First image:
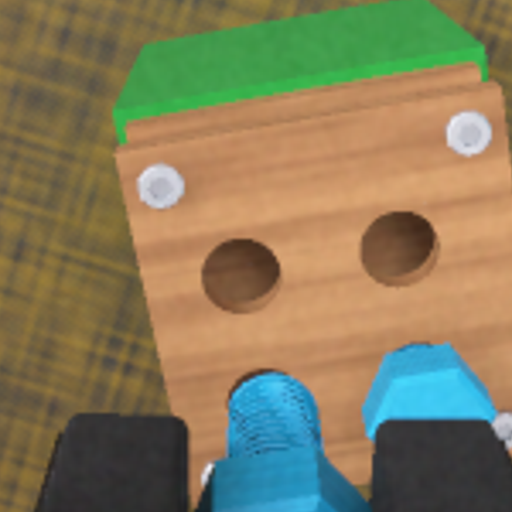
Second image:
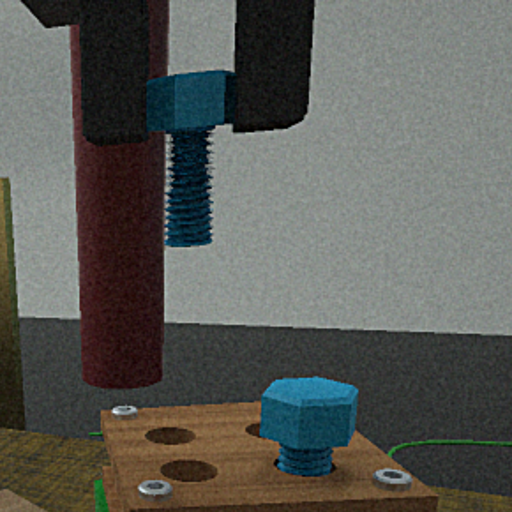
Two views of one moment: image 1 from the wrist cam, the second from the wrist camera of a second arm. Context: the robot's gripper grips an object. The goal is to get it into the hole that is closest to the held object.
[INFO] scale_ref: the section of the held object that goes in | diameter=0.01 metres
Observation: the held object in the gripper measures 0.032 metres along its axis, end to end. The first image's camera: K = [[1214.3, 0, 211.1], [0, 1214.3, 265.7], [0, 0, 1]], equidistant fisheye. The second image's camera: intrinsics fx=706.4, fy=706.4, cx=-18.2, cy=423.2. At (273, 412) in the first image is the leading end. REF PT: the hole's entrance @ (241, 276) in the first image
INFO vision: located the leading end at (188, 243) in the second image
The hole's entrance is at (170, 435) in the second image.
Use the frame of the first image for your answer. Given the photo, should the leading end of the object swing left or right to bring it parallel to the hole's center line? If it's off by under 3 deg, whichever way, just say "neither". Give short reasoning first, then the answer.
Leading end at (273, 412)
10 mm back along its center line: (275, 458)
If it were straight, that would be at (275, 456)
The difference has a component of 0.2 px left
At about 9.93 px/mm, that's 0.2 / 9.93 = 0.0 mm
Its back end leans asin(0.0 / 10) = 0° that way
So: neither
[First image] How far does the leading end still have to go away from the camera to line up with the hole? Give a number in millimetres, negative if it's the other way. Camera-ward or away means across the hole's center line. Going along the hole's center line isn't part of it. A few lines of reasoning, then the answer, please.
The first image: leading end at (273, 412), hole at (241, 276)
The second image: leading end at (188, 243), hole at (170, 435)
Let g be the gap along the axis, d the offset away from the first image's camera, and s the offset to the right in the first image
s ≈ 3.3 mm
In the first image it looks 14.7 mm out along the axis: 0.34 g + 0.94 d - 0.03 s = 14.7
In the second image it looks 39.9 mm out along the axis: 0.94 g - 0.35 d + 0.01 s = 39.9
Solving: g = 42.5 mm, d = 0.4 mm
So: -0.4
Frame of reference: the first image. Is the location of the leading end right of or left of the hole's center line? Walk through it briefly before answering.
Leading end at (273, 412), hole at (241, 276)
Gap along the axis ≈ 42.7 mm
Pushed straight in, it lands at (265, 277)
Its miss has a component of 23.5 px right
Scale that way ≈ 7.11 px/mm
Offset = 23.5 / 7.11 = 3.3 mm
So: Right
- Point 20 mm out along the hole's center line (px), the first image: (241, 331)
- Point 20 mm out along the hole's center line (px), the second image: (170, 350)
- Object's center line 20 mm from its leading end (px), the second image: (189, 140)
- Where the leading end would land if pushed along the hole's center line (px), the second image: (185, 436)
